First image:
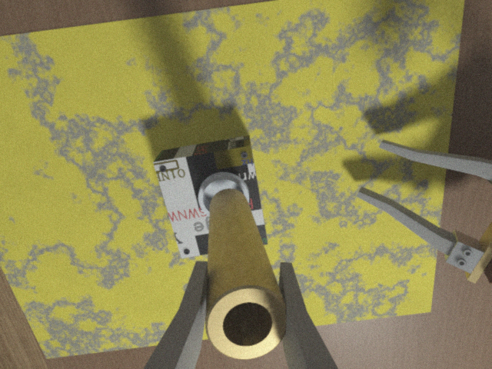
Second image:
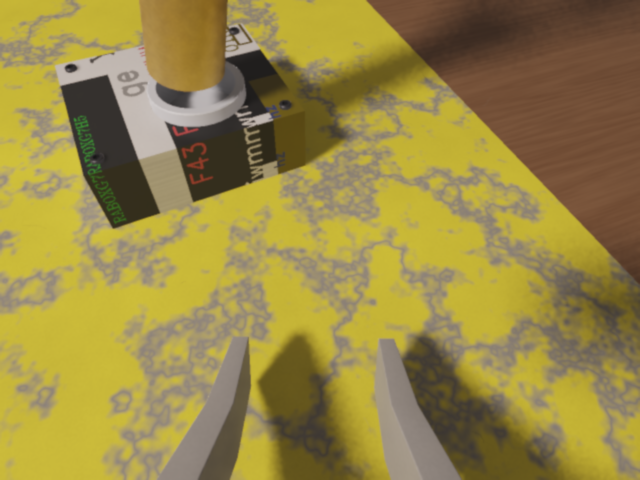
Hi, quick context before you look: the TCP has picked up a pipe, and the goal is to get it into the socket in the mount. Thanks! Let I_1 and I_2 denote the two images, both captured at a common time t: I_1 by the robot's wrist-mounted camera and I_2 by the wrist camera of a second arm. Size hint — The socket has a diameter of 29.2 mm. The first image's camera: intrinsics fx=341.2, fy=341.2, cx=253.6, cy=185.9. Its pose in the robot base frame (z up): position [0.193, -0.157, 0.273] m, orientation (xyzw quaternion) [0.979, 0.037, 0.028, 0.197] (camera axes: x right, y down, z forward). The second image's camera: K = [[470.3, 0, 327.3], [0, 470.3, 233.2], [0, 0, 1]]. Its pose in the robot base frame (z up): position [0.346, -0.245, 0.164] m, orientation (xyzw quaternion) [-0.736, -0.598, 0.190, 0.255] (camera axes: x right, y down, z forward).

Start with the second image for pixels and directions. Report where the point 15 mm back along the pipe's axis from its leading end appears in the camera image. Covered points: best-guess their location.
(185, 27)

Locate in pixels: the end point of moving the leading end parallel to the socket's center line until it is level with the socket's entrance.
(192, 90)

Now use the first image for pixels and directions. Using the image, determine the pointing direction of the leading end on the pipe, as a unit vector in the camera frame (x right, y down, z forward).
[-0.11, -0.22, 0.97]

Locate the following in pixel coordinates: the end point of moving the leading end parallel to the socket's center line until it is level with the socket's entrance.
(229, 201)

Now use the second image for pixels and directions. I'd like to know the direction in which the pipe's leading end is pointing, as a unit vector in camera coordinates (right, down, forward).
[-0.21, 0.57, 0.79]

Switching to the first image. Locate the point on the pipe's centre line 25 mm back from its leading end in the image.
(231, 219)

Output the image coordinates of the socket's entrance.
(223, 198)

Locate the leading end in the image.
(229, 207)

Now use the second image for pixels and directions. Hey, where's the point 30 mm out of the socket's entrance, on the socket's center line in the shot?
(177, 3)

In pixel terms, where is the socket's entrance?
(195, 83)

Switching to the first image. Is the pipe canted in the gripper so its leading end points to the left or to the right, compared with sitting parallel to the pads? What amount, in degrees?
5.5° left

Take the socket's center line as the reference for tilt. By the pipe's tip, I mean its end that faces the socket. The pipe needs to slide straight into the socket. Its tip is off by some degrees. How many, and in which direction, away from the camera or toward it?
10.1 degrees, away from the camera.

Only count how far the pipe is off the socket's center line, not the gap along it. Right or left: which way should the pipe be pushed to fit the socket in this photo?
It should be pushed to the left.

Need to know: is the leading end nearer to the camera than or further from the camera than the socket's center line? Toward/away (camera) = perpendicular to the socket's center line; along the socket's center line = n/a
Further

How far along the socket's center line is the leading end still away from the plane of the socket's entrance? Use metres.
0.010 m

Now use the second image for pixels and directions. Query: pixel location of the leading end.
(186, 66)

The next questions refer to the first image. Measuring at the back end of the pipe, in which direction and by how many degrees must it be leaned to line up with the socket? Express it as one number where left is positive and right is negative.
+3.3°

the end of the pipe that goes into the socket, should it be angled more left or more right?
right

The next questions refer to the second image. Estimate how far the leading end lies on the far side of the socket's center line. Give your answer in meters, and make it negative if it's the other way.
-0.004

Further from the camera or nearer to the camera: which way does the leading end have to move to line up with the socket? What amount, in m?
0.004 m further
